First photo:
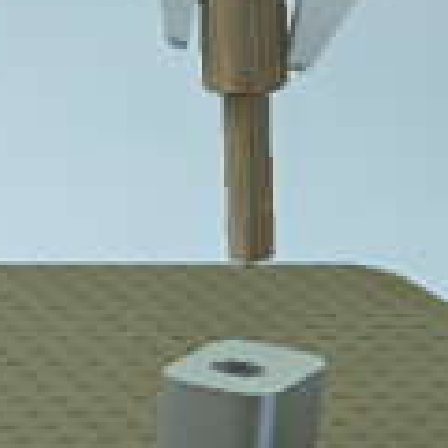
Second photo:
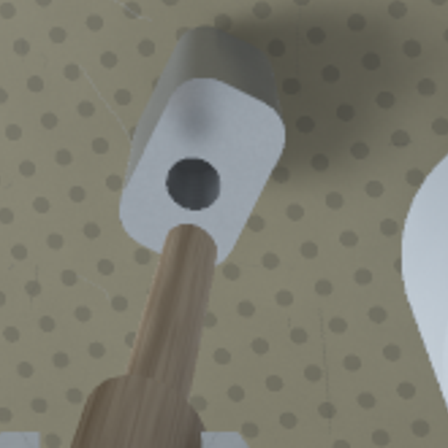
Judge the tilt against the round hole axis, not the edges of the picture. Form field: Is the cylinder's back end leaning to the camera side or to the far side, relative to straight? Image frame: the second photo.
The back end leans 4° to the far side.

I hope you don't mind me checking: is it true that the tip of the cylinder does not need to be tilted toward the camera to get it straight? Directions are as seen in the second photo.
Yes

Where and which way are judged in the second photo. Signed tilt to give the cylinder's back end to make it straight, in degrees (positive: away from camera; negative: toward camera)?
-4°

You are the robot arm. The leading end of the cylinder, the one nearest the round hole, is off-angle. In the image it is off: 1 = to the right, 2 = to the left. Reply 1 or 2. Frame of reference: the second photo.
1

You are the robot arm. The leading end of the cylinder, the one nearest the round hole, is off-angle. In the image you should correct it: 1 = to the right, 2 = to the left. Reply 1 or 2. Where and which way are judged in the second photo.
2

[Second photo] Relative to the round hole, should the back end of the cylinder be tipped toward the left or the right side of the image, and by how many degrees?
Toward the right side, 8 degrees

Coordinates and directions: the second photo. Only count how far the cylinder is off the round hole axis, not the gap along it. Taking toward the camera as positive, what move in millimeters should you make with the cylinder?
-1.2 mm

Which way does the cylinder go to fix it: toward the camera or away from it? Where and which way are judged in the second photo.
Away from the camera, 1.2 mm.
